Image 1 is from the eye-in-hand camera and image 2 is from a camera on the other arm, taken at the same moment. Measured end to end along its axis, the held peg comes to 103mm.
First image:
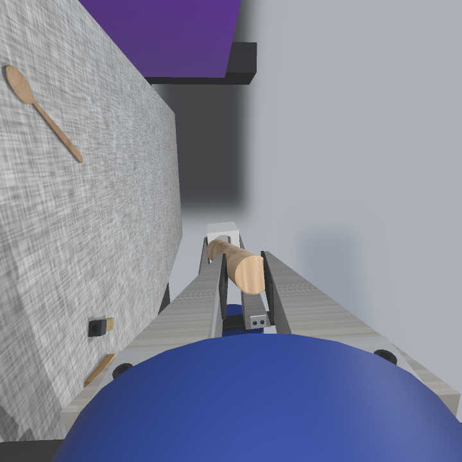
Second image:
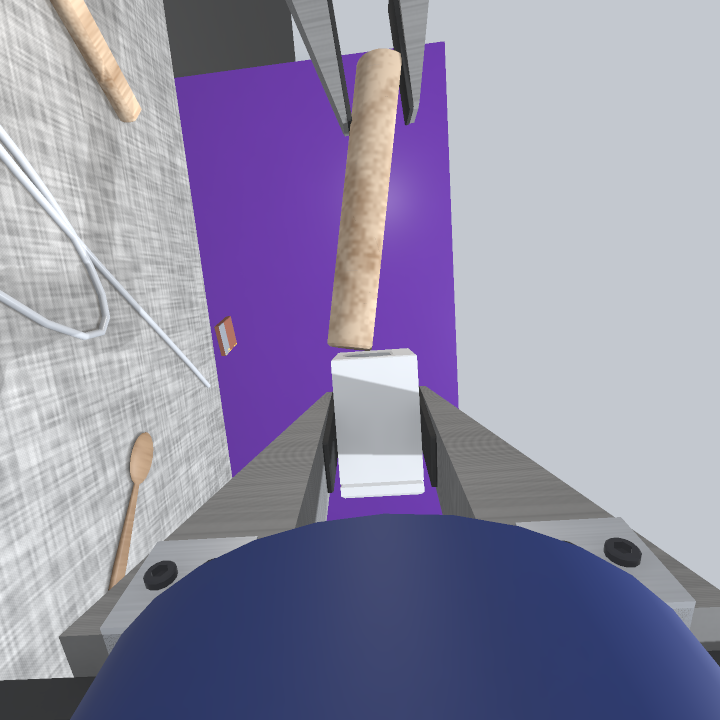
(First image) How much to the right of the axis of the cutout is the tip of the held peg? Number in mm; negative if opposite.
-6.4
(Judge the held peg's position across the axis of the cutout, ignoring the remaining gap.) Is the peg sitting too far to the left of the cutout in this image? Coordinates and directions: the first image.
Yes
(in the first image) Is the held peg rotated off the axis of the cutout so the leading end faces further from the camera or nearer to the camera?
Further
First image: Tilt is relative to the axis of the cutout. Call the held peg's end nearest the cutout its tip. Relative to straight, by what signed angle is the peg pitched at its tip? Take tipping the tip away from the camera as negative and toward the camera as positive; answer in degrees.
-7°
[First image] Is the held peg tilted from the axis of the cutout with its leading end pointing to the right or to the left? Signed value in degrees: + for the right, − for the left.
-10
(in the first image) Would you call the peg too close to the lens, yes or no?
No
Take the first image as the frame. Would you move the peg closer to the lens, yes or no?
Yes
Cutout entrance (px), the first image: (224, 247)
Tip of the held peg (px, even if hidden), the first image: (217, 250)
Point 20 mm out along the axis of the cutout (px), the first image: (225, 253)
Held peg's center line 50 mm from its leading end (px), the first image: (230, 259)
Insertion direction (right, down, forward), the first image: [-0.08, -0.20, 0.98]
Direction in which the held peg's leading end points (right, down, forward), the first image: [-0.24, -0.05, 0.97]
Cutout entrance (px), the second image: (373, 353)
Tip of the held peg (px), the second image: (355, 348)
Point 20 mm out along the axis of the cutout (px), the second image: (369, 297)
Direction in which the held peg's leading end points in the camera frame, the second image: [-0.10, 0.99, -0.02]
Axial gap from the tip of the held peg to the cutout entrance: 2.3 mm
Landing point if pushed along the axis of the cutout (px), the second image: (356, 355)
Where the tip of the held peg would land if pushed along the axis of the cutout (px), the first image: (217, 249)
